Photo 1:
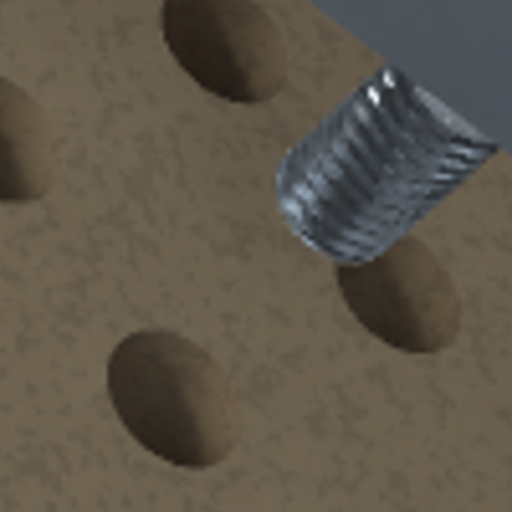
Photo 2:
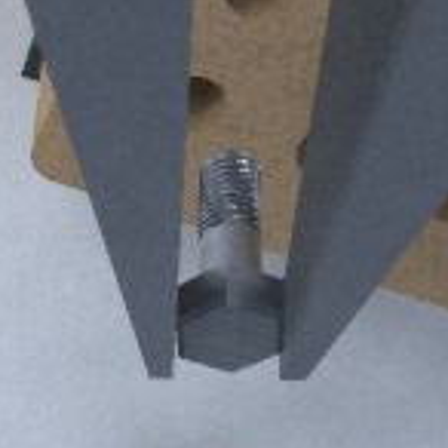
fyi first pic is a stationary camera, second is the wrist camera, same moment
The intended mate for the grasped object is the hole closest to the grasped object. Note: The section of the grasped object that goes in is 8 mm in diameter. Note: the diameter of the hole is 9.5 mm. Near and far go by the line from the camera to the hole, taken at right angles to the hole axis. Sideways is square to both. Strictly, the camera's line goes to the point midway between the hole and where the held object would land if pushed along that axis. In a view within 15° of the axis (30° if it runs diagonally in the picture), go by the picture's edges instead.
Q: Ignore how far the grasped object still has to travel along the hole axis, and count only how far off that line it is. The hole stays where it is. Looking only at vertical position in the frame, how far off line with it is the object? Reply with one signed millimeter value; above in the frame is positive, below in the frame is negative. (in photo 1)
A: +2.3 mm
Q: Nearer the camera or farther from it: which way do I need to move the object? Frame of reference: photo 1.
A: Nearer the camera.
